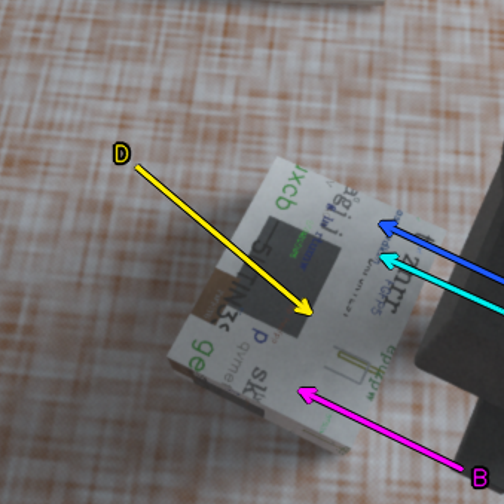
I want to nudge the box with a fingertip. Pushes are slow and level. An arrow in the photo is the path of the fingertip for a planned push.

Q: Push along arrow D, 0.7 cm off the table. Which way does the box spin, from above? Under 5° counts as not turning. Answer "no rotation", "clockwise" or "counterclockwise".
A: no rotation
